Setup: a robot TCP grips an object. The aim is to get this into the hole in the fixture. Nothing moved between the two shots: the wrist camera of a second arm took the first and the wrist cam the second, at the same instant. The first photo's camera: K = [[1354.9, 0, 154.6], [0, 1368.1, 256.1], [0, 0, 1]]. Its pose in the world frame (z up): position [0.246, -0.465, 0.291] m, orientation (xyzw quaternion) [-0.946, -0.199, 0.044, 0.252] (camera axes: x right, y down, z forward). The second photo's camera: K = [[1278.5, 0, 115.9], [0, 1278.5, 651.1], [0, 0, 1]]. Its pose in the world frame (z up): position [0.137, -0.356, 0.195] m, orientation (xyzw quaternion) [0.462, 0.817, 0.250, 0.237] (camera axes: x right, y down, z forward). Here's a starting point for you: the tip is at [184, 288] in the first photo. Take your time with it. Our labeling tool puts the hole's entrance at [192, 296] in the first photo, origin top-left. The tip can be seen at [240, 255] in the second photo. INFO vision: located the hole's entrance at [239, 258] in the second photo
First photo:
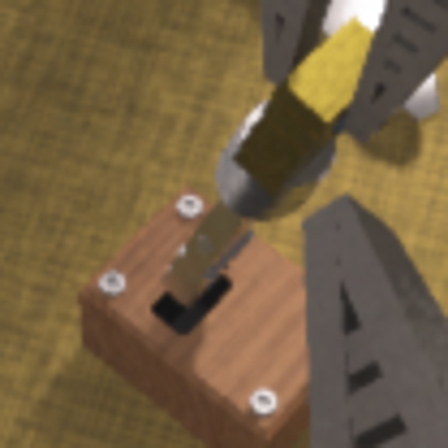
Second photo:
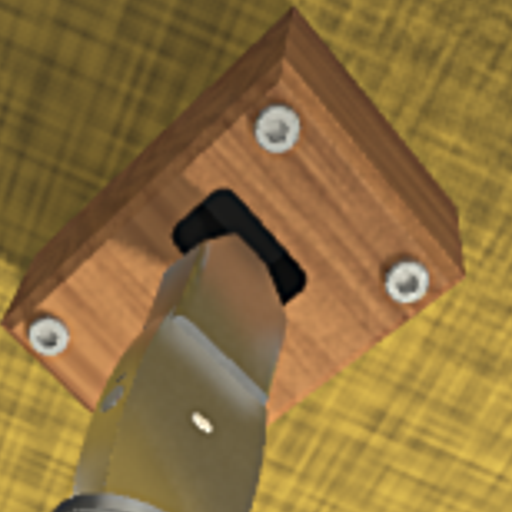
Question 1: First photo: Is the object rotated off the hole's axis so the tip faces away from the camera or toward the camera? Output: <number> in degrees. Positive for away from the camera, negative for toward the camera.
4
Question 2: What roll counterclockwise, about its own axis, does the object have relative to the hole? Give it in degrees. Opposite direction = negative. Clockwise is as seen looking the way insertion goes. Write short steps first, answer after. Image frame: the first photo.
Across its tip, its midline runs from [178, 282] to [190, 293]
Matched to the hole, that would run from [178, 282] to [190, 293]
So it's rolled about 0°
So: 0
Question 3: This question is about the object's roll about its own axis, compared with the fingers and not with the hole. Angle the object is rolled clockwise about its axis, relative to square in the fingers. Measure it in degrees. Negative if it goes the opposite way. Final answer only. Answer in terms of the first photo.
-1
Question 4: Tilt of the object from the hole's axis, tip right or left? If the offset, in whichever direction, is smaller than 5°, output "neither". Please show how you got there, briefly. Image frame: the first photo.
Tip at [184, 288]
50 mm back along its center line: [258, 184]
If it were straight, that would be at [194, 159]
The difference has a component of 66.0 px right
At about 5.4 px/mm, that's 66.0 / 5.4 = 12.2 mm
Its tail end leans asin(12.2 / 50) = 14° that way, so its tip points left
So: Left
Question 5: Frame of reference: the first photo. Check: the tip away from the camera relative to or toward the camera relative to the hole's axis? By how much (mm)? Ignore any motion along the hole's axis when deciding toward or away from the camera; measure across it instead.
0.0 mm
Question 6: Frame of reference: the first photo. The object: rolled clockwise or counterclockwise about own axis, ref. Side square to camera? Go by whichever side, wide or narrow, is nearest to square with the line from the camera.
Clockwise
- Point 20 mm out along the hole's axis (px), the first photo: [196, 250]
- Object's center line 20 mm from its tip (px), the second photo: [208, 353]
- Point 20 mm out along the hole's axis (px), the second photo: [226, 322]
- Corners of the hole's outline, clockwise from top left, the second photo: [164, 234], [224, 180], [314, 281], [253, 330]
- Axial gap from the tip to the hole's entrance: 3.5 mm
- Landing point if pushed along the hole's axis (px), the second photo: [242, 245]
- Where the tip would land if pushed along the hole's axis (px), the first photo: [184, 295]
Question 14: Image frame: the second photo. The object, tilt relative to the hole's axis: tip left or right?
Right
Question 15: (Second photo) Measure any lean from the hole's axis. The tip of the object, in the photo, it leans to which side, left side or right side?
right
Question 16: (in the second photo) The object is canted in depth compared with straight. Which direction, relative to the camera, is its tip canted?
Toward the camera
